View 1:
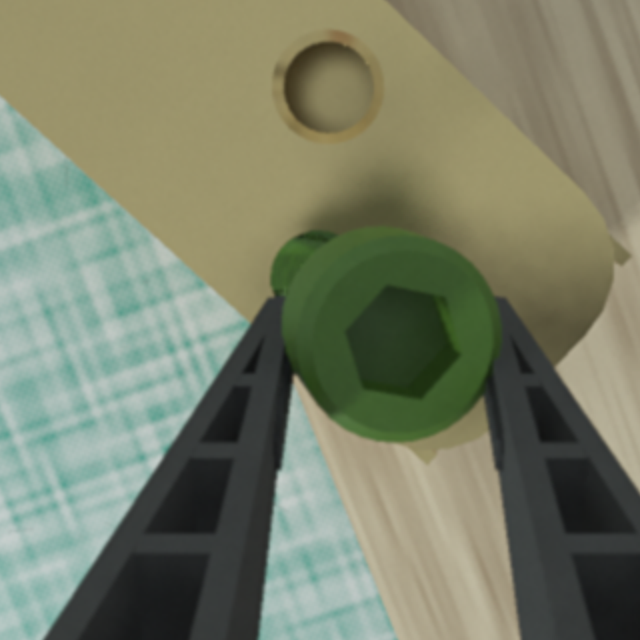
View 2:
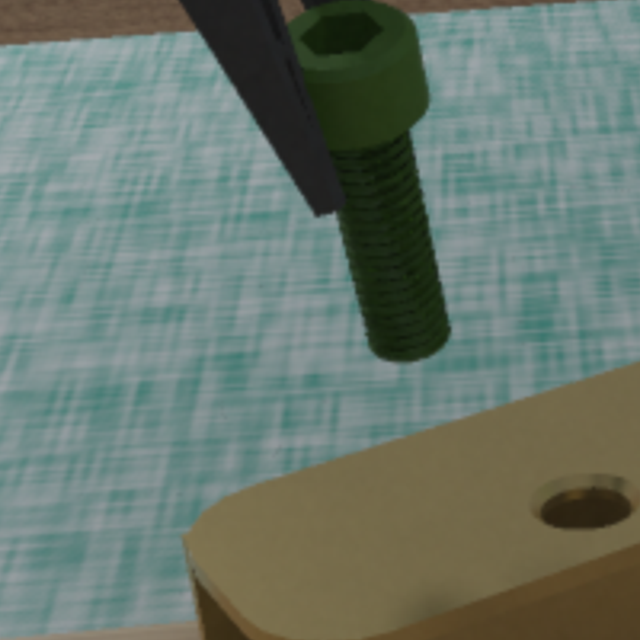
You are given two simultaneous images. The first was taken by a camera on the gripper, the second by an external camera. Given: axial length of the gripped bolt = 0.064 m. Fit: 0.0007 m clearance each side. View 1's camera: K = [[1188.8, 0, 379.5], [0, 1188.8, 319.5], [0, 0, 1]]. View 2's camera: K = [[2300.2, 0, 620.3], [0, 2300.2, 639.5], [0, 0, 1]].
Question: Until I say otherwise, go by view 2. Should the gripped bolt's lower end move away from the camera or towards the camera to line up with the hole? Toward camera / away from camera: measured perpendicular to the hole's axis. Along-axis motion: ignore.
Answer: Towards
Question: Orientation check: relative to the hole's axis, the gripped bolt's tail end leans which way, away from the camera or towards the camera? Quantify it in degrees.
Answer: Towards, 12°
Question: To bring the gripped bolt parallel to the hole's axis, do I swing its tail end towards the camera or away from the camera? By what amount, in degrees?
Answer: Away, 12°
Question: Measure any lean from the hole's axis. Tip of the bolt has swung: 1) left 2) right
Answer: 2
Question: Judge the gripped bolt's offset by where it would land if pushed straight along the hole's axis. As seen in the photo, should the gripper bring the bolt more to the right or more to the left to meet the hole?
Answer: It should bring it more to the right.
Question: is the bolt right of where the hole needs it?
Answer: no
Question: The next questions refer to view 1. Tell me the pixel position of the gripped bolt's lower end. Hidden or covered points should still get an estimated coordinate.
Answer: (315,276)
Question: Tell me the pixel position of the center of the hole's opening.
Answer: (328,87)
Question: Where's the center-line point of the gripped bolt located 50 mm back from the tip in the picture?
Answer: (379,324)
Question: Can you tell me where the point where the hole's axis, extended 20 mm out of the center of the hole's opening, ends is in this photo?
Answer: (323,83)
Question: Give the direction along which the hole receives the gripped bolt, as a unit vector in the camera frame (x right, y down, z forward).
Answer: [0.00, -0.16, 0.99]
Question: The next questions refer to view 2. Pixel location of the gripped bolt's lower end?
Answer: (410,338)
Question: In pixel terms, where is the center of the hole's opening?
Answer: (585,500)
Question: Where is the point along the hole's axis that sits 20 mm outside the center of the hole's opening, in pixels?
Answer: (578,406)
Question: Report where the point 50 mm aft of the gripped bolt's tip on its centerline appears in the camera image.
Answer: (357,104)
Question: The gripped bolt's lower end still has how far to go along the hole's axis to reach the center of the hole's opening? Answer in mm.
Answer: 30.6 mm
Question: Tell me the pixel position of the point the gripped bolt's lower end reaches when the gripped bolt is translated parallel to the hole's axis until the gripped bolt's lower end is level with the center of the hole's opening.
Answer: (427,482)
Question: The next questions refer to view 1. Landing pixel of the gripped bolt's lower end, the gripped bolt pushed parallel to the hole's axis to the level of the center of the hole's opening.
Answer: (323,256)
